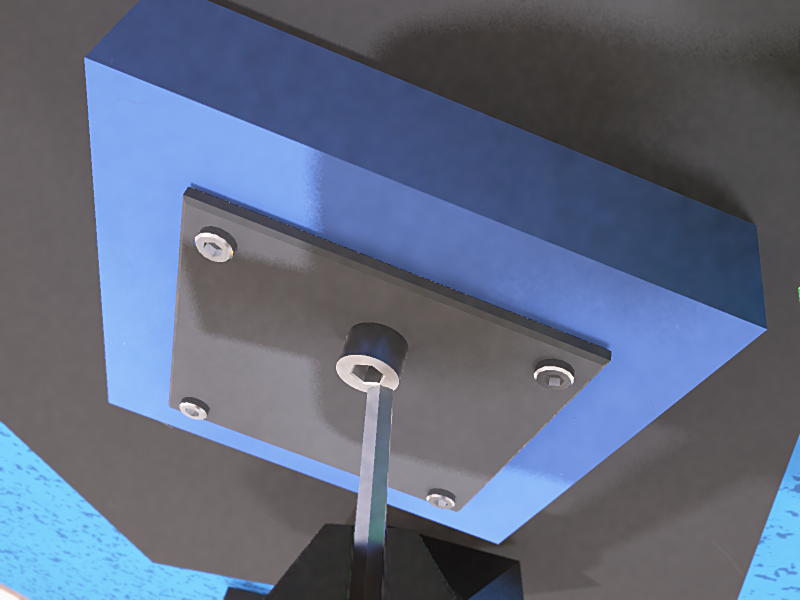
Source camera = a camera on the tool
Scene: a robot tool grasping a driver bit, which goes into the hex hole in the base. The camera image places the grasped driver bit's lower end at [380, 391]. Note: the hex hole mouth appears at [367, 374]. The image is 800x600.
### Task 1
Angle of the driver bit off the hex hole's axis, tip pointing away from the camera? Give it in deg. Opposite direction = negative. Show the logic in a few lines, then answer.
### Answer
If it were straight, the driver bit would be seen about 59° from end-on
It's seen about 56° from end-on
Its back end leans 59 - 56 = 3° closer to the camera, so its tip points farther from the camera
Answer: 3
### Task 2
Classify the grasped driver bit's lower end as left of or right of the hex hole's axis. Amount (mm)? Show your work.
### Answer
Tip at [380, 391], hex hole at [367, 374]
Gap along the axis ≈ 1.9 mm
Pushed straight in, it lands at [384, 380]
Its miss has a component of 17.8 px right
Scale that way ≈ 7.11 px/mm
Offset = 17.8 / 7.11 = 2.5 mm
Answer: 2.5 mm right
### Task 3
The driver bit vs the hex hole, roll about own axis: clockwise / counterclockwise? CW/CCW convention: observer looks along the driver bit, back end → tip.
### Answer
Counterclockwise
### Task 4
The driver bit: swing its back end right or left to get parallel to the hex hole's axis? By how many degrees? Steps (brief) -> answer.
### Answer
Tip at [380, 391]
20 mm back along its center line: [370, 529]
If it were straight, that would be at [338, 526]
The difference has a component of 30.6 px right
At about 8.24 px/mm, that's 30.6 / 8.24 = 3.7 mm
Its back end leans asin(3.7 / 20) = 11° that way, so its tip points left
Answer: 11 degrees left
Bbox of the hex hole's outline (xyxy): [351, 365, 382, 384]
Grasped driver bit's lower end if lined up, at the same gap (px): [363, 385]
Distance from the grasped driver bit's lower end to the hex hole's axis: 2.5 mm
